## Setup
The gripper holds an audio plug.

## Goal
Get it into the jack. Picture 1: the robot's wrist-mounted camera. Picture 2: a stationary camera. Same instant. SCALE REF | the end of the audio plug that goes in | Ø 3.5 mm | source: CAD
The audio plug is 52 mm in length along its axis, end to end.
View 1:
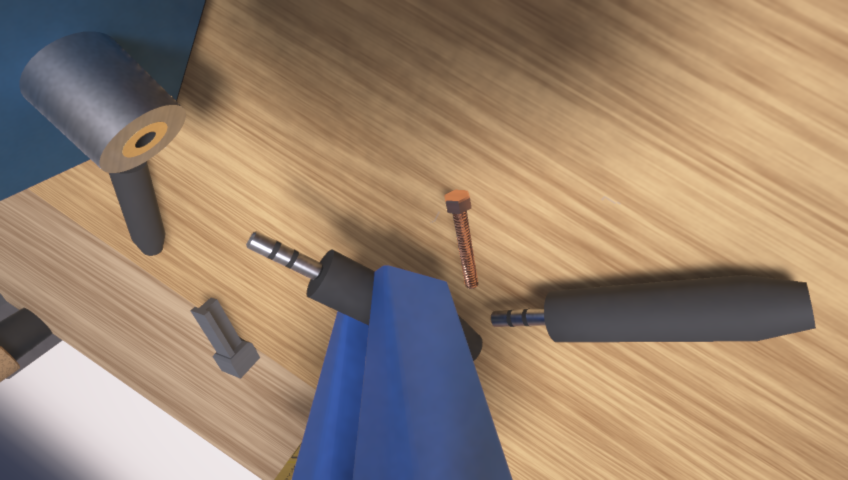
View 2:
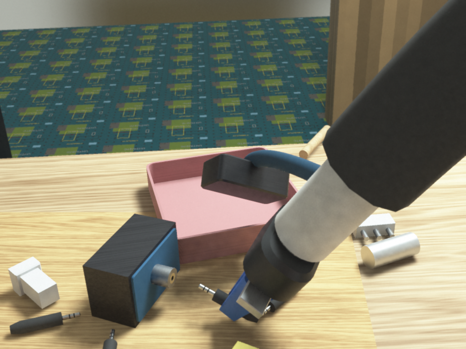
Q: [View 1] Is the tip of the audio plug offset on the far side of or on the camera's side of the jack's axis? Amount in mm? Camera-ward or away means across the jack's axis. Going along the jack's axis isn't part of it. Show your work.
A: View 1: tip at (249, 237), jack at (145, 139)
View 2: tip at (199, 285), jack at (172, 278)
Let g be the gap along the axis, d the offset away from view 1's camera, and s the offset downward in view 1
s ≈ -0.2 mm
In view 1 it looks 21.6 mm out along the axis: 0.93 g + 0.37 d = 21.6
In view 2 it looks 0.5 mm across the axis (down is positive): 0.95 d - 0.32 s = 0.5
Solving: g = 23.0 mm, d = 0.5 mm
So: 0.5 mm to the far side
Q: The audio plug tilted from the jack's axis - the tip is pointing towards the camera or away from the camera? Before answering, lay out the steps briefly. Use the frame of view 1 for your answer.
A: If it were straight, the audio plug would be seen about 83° from end-on
It's seen about 94° from end-on
Its back end leans 94 - 83 = 11° away from the camera, so its tip points towards the camera
So: Towards
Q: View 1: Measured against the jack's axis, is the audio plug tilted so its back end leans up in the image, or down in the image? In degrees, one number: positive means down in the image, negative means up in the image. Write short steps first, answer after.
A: Tip at (249, 237)
50 mm back along its center line: (465, 344)
If it were straight, that would be at (442, 423)
The difference has a component of 76.0 px up in the image
At about 4.93 px/mm, that's 76.0 / 4.93 = 15.4 mm
Its back end leans asin(15.4 / 50) = 18° that way, so its tip points down in the image
So: -18
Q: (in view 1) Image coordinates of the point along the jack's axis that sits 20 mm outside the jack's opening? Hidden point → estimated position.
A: (235, 225)
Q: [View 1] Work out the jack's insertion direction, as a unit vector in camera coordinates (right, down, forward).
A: [-0.68, -0.71, -0.15]
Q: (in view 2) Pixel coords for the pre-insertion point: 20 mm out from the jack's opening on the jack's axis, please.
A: (195, 283)
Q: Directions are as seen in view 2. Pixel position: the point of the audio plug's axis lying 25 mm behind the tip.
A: (227, 301)
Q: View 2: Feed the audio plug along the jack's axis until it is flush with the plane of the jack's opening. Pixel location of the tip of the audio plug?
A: (172, 278)
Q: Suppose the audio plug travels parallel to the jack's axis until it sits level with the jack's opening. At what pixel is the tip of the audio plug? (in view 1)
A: (147, 139)
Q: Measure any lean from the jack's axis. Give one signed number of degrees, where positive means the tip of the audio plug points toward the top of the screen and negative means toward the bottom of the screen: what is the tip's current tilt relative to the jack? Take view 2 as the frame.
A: 15
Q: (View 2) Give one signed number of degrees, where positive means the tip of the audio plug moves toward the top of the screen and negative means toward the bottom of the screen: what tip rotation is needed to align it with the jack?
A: -15
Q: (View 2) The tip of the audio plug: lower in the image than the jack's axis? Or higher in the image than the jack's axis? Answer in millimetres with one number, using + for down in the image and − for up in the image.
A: 0.5
